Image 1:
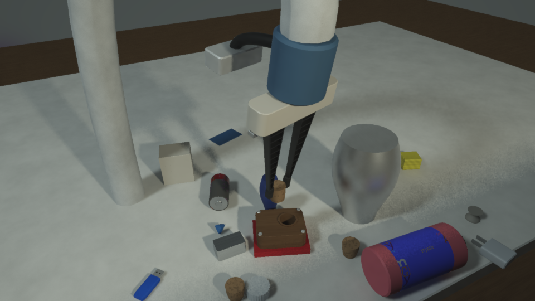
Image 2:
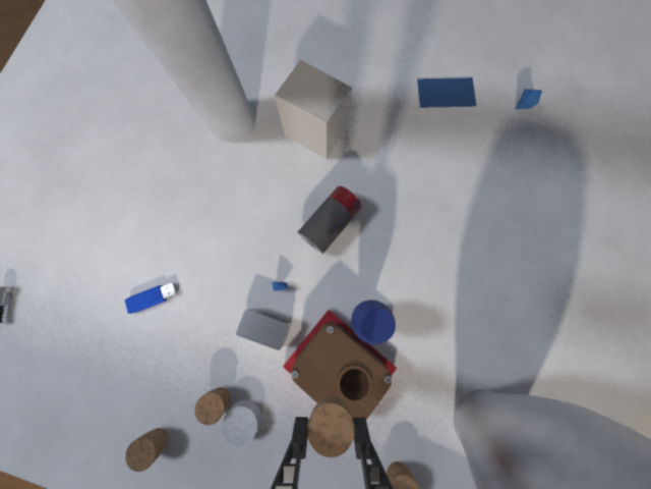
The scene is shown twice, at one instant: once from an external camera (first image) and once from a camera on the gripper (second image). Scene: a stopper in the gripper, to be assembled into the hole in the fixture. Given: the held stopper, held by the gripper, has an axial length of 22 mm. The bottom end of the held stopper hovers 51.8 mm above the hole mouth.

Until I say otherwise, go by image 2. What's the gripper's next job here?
Tilt the stopper's tail end 4.1° away from the camera, pivoting on its leading end. Shift the stopper 19.5 mm right and 4.1 mm away from the camera. Then guide it straight in.
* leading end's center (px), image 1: [277, 198]
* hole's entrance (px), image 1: [287, 219]
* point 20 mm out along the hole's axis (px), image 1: [287, 208]
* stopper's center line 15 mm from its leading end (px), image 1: [276, 189]
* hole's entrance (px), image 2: [354, 384]
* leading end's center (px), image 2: [330, 413]
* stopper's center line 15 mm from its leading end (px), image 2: [330, 424]
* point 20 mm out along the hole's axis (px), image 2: [357, 394]
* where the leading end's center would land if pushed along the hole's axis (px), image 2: [329, 383]
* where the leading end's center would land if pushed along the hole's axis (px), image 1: [277, 225]
